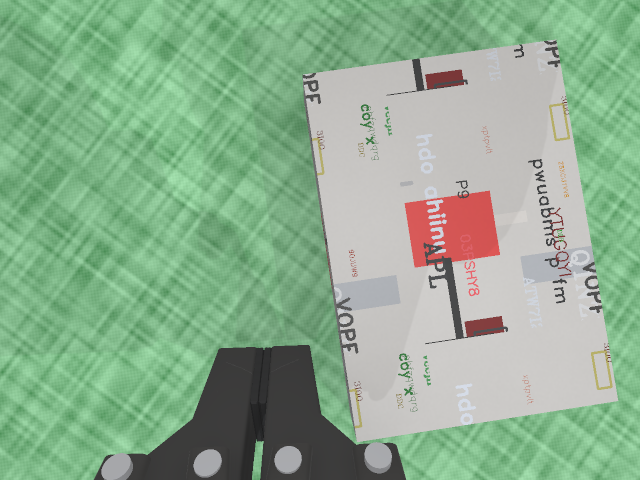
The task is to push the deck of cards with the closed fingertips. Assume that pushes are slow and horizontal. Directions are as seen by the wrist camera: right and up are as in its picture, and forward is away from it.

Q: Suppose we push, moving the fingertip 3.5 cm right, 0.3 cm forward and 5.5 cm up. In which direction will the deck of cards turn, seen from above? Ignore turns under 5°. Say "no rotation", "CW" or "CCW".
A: CW

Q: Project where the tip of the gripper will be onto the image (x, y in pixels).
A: (409, 137)

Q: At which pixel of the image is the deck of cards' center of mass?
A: (447, 237)
